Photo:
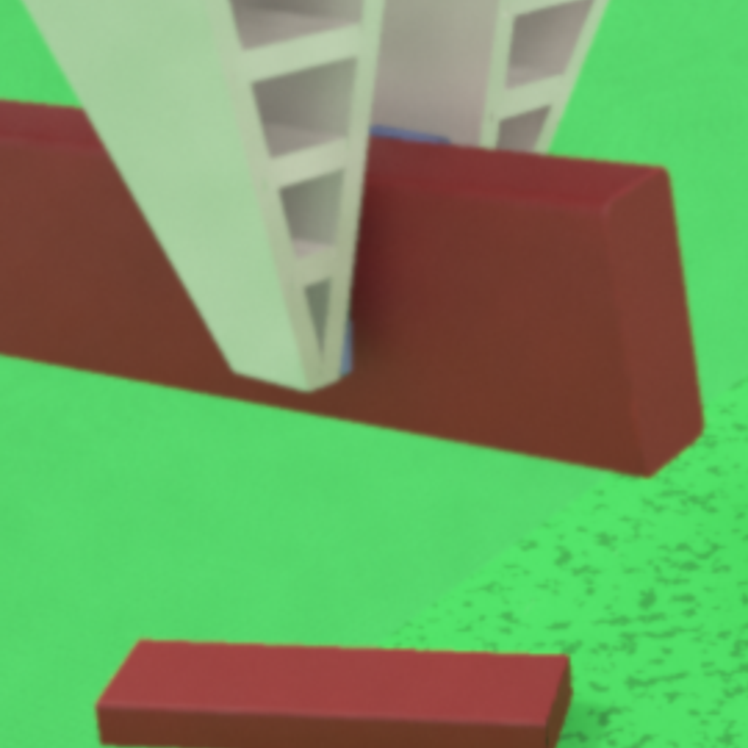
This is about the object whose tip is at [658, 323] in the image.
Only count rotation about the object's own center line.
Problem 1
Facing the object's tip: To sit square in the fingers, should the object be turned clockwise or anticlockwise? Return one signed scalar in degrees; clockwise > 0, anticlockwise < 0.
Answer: 9

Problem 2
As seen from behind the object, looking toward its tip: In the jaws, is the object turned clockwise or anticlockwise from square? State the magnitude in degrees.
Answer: Clockwise, 9 degrees

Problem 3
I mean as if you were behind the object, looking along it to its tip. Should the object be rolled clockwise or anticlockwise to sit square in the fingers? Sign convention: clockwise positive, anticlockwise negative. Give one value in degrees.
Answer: -9

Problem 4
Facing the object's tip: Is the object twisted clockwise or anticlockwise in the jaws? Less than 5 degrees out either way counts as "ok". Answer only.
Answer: Anticlockwise
